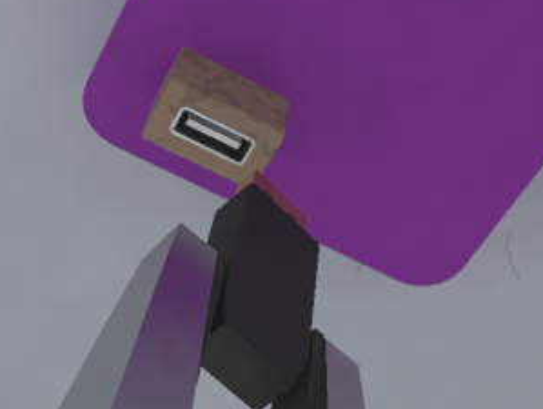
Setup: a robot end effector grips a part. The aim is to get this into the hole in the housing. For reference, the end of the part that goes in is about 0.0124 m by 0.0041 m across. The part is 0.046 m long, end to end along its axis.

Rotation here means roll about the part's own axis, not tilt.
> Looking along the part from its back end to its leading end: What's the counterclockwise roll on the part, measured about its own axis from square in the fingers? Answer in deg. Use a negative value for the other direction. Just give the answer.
-3
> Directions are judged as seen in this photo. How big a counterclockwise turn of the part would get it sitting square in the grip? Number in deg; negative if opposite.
3
